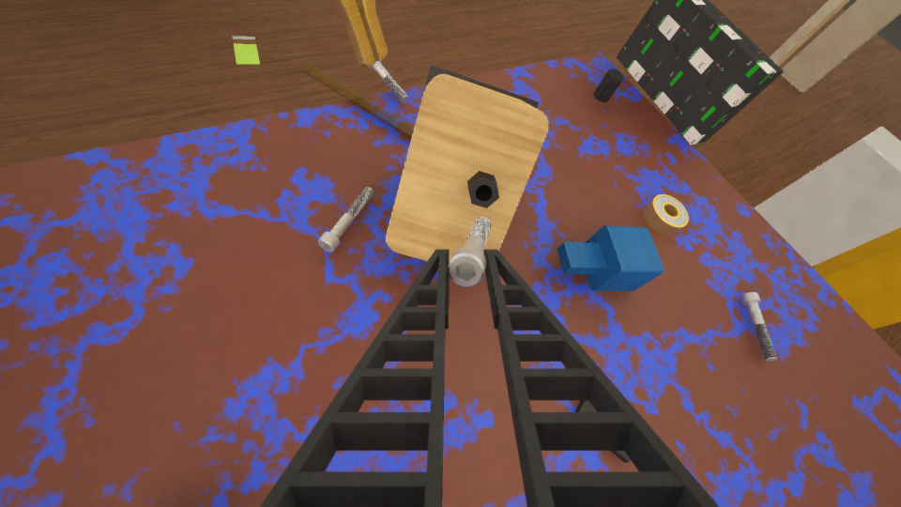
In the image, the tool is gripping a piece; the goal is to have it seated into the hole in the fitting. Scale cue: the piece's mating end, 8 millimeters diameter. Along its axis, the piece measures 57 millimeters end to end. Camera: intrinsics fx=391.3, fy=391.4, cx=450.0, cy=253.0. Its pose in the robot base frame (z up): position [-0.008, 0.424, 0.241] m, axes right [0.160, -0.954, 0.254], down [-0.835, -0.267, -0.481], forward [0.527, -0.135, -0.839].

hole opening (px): (484, 193)
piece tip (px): (482, 225)
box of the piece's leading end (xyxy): [474, 217, 490, 232]
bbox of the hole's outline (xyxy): [475, 185, 492, 201]
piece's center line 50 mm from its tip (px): (468, 264)
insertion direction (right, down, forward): [0.00, -0.44, 0.90]
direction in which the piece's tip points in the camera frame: [0.18, -0.34, 0.92]
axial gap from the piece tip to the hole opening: 26 mm
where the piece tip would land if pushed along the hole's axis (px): (478, 206)
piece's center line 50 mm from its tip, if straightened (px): (493, 278)
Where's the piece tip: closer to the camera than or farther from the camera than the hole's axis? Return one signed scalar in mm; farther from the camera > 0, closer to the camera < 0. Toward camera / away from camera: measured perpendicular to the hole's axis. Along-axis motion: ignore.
6
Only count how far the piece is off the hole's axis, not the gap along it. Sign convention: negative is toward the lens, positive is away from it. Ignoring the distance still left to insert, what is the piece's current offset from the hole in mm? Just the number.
6
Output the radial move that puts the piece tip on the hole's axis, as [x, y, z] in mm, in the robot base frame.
[4.0, -0.2, 6.3]
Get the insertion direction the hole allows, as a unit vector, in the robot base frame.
[0.84, 0.00, -0.54]
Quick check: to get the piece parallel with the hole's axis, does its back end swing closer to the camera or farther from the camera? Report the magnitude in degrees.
farther, 9 degrees
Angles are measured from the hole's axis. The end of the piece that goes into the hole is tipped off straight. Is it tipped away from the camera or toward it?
away
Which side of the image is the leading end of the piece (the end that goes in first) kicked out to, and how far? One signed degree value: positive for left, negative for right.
-8°
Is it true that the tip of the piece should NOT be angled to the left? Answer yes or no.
no
